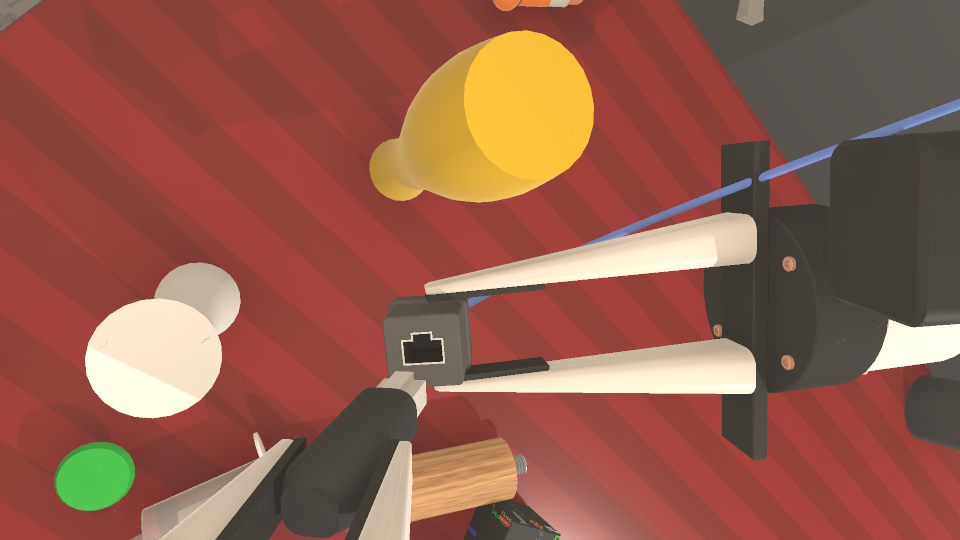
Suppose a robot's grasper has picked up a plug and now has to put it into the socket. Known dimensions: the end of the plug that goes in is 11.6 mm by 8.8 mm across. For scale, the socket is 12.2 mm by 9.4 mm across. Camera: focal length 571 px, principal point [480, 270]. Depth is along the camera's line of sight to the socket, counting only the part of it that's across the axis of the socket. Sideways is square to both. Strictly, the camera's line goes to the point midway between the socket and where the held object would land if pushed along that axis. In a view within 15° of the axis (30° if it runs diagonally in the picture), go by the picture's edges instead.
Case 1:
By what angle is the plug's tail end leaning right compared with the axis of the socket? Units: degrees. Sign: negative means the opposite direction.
-7

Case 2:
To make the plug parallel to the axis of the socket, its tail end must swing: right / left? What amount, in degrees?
right, 7 degrees

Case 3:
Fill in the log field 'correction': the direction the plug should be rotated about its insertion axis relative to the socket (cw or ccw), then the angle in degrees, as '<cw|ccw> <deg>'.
ccw 3

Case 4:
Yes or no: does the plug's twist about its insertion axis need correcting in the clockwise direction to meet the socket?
No

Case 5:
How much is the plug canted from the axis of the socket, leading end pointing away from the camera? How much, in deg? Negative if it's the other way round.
-4

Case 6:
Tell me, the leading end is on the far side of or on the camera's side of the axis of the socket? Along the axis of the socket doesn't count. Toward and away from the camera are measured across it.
far side

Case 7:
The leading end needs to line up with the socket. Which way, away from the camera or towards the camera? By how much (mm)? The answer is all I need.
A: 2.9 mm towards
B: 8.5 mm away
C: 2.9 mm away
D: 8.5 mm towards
A
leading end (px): [405, 390]
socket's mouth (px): [423, 351]
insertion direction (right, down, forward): [0.04, -0.17, 0.98]
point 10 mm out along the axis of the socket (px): [418, 362]
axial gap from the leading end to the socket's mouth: 25.8 mm
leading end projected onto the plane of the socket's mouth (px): [419, 359]
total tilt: 8 degrees
